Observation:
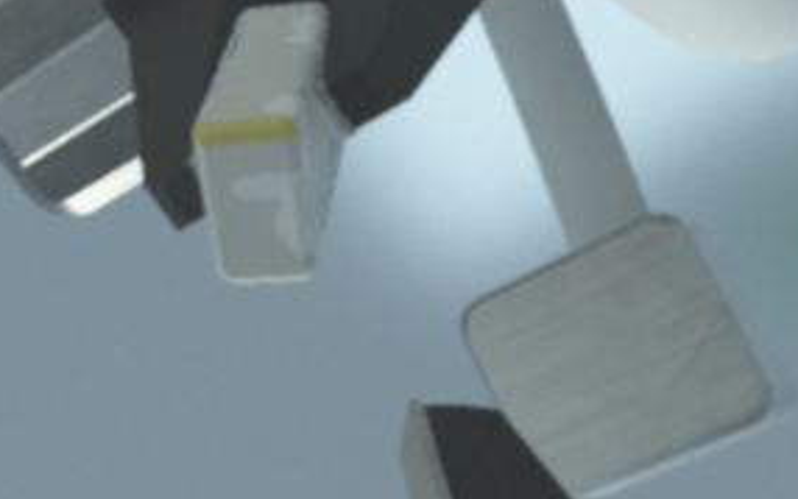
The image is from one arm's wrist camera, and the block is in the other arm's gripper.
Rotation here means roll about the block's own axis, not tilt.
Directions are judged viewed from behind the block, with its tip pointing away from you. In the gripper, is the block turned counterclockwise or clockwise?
counterclockwise
